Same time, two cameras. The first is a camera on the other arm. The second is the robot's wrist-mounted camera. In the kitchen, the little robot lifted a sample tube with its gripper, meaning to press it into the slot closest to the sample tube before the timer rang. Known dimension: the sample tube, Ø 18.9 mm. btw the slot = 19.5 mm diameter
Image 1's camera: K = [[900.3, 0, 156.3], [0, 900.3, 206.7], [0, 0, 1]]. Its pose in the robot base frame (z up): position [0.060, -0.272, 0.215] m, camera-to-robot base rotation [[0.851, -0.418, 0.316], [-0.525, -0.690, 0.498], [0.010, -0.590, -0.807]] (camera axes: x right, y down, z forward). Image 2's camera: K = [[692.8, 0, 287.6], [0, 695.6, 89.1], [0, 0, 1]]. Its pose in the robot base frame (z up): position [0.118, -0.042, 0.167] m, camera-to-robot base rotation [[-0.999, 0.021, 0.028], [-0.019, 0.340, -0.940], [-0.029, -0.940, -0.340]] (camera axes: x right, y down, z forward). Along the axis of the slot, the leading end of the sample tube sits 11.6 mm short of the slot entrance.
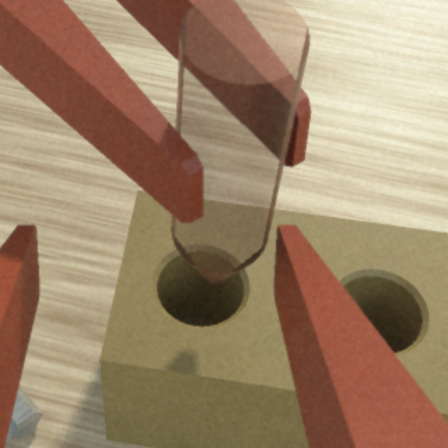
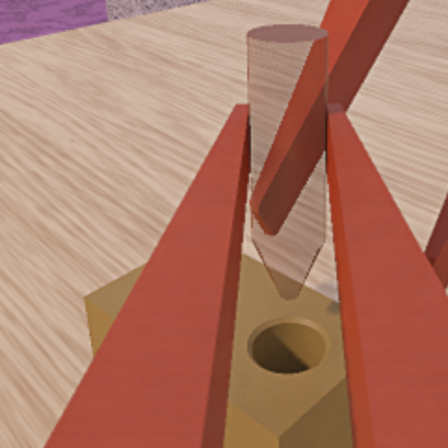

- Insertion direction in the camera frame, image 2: [0.03, 0.94, 0.34]

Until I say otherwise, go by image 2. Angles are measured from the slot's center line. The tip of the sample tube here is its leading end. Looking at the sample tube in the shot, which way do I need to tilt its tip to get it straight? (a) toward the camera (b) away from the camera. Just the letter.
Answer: b

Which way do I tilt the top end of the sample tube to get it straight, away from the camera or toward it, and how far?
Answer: Toward the camera, 2 degrees
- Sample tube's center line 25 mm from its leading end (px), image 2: (288, 208)
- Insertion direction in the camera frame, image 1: [-0.01, 0.59, 0.81]
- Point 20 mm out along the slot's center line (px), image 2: (286, 278)
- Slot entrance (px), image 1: (200, 285)
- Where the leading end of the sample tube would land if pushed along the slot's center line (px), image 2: (290, 331)
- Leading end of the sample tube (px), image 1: (214, 273)
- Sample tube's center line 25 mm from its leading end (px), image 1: (222, 207)

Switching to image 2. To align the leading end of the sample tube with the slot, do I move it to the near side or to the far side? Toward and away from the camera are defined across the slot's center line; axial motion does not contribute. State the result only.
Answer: Near side

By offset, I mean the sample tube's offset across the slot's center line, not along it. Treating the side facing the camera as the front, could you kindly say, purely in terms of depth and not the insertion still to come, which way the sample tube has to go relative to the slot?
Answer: Toward the front
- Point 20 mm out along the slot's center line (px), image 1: (205, 234)
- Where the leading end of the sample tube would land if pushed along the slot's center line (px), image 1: (210, 301)

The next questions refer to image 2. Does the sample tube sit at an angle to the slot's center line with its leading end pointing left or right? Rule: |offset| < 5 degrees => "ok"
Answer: ok
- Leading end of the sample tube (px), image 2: (289, 294)
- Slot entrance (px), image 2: (288, 343)
